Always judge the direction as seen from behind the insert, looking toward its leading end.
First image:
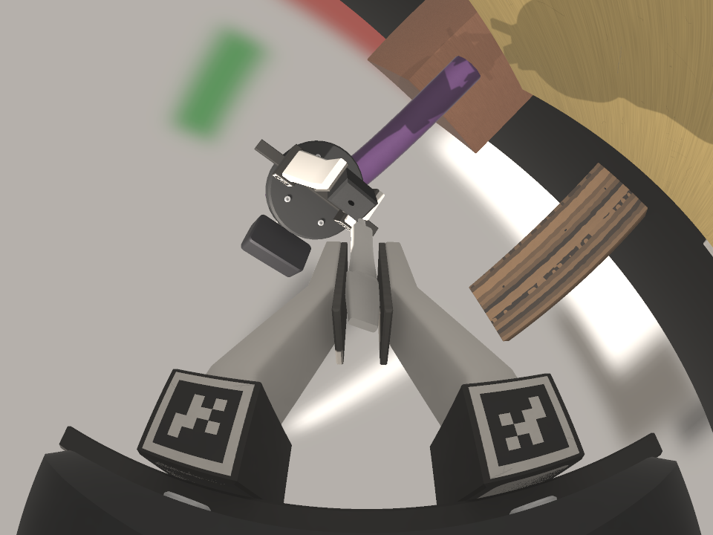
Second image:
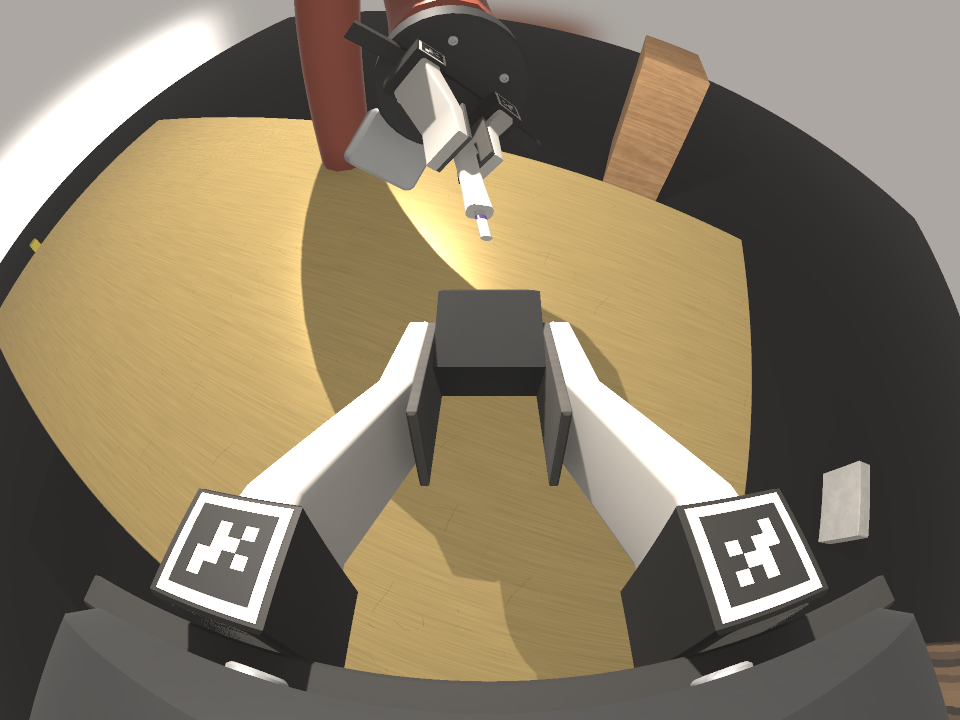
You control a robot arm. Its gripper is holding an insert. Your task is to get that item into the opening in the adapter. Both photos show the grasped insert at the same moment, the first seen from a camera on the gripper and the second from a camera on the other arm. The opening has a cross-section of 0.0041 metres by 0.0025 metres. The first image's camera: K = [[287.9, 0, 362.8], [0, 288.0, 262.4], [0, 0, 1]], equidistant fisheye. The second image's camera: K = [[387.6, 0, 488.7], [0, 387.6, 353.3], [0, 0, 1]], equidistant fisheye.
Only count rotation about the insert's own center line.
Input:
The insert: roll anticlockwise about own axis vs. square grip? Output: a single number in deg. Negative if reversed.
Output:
-24

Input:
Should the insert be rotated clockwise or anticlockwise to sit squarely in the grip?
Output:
anticlockwise
